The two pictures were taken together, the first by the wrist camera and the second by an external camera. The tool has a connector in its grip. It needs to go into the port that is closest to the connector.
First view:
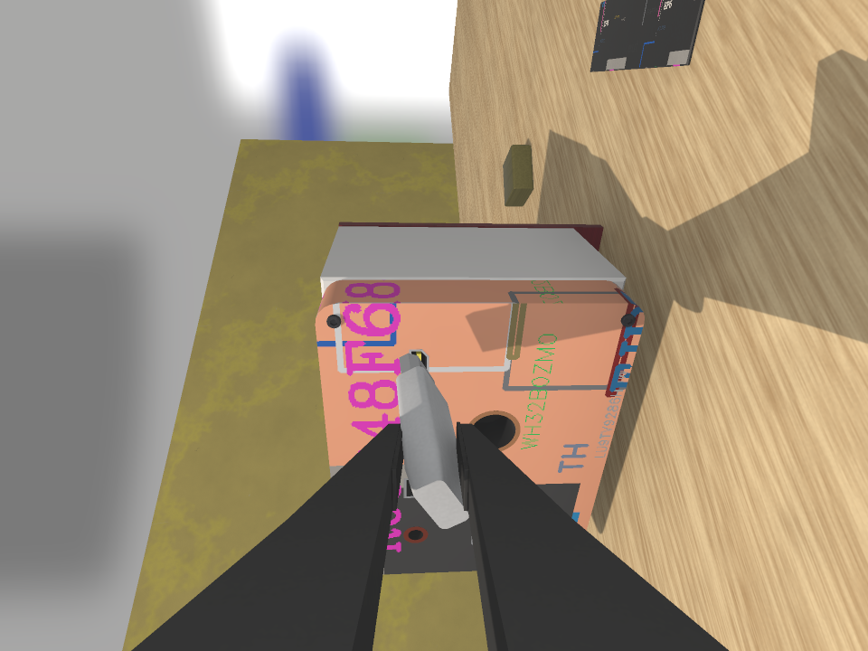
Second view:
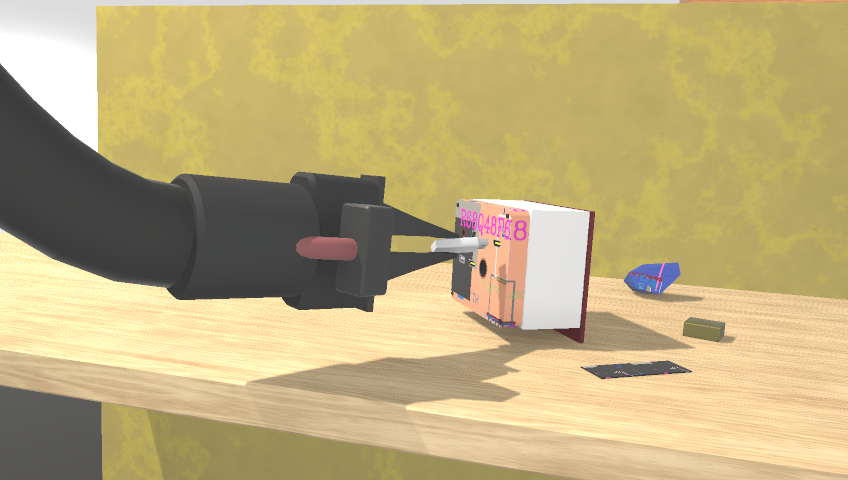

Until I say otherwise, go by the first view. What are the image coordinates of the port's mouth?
[418, 370]
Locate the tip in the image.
[418, 371]
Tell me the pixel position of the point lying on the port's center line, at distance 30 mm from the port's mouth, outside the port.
[423, 437]
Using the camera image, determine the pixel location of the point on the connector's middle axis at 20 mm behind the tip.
[427, 419]
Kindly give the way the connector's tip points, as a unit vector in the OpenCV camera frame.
[-0.12, -0.49, 0.87]
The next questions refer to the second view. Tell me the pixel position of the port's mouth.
[497, 243]
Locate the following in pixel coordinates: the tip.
[485, 244]
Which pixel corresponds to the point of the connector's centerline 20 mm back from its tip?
[462, 245]
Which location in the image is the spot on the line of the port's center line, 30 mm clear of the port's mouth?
[463, 243]
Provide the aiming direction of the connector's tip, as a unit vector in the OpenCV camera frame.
[0.95, -0.05, 0.29]
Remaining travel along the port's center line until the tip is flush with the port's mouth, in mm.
14.3 mm
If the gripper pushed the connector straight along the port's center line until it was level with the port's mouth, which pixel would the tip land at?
[501, 244]
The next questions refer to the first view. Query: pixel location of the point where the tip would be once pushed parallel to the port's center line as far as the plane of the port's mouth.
[417, 344]
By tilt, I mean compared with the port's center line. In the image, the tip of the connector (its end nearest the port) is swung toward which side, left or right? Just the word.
left
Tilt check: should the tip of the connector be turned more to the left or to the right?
right
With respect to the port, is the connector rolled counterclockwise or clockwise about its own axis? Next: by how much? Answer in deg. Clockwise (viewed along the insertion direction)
Counterclockwise, 29 deg
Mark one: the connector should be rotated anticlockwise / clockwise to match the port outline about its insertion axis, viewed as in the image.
clockwise
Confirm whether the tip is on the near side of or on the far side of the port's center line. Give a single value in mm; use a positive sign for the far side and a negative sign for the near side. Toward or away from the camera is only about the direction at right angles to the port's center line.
-9.5
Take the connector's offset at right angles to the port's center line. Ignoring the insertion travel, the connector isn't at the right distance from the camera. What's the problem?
It's too close to the camera.
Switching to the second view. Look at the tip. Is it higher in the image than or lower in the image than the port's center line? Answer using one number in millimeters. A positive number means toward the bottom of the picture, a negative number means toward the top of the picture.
0.5
